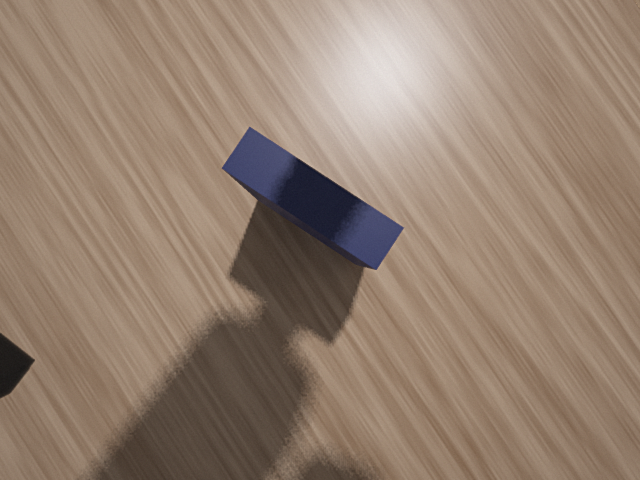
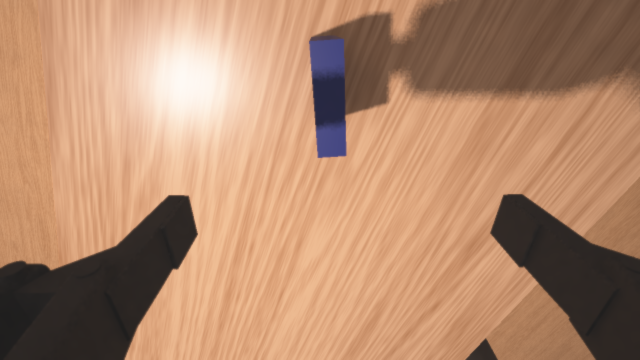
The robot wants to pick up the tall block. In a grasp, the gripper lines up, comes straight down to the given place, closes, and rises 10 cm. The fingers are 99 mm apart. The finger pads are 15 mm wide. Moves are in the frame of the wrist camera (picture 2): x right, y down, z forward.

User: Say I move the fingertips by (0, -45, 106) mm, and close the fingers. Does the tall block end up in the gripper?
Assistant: Yes
